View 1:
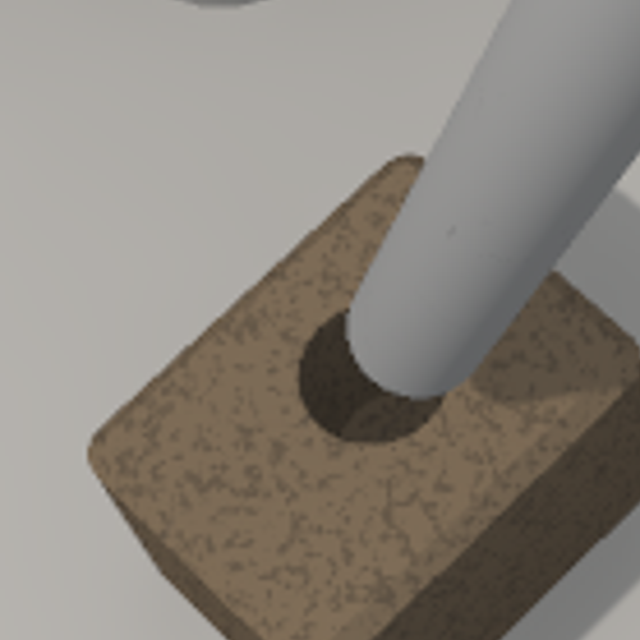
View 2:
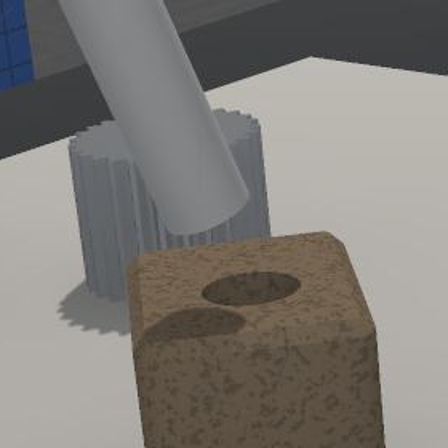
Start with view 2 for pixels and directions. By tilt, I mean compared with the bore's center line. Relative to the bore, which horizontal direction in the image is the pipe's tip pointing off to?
Right
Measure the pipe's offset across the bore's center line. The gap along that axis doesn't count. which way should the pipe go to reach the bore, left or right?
right
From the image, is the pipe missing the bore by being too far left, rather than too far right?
Yes
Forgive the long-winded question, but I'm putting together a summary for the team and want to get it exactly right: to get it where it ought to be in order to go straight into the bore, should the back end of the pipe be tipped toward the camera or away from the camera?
Away
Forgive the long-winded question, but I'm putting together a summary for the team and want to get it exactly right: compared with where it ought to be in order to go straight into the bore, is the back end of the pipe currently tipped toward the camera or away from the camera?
Toward
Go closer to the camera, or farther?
Farther.
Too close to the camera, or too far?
Too close.
